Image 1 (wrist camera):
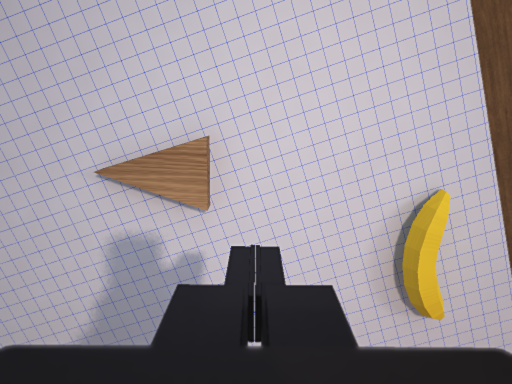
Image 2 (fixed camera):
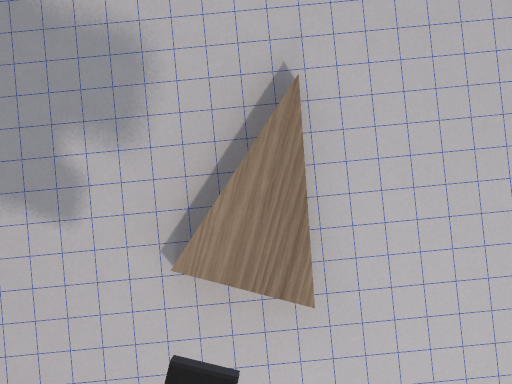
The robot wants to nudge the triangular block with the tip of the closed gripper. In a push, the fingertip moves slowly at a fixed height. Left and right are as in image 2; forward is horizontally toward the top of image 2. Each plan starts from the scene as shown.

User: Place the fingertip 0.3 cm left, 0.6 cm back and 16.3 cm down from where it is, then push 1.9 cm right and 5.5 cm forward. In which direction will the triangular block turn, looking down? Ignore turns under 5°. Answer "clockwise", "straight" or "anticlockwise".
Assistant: straight

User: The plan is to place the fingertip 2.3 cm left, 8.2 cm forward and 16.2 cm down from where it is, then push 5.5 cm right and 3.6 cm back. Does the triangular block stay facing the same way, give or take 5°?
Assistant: No

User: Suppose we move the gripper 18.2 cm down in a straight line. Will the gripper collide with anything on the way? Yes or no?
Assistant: Yes

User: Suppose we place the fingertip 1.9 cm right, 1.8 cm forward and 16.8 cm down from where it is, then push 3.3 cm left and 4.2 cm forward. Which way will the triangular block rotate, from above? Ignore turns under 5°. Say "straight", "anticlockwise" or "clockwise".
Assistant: clockwise

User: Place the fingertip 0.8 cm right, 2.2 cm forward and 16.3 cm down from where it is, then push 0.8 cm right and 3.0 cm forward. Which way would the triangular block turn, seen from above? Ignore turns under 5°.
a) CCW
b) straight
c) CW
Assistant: b

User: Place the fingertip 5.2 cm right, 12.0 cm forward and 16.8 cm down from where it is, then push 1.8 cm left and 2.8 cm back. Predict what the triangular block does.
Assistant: It slides, and turns counterclockwise by about 15° (seen from above).
